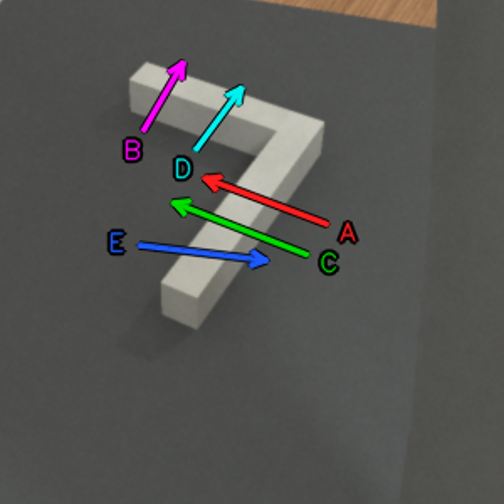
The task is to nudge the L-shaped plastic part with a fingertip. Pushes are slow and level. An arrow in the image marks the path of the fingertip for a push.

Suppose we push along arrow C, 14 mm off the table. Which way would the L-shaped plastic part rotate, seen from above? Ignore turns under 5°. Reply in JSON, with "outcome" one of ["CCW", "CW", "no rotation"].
{"outcome": "CW"}
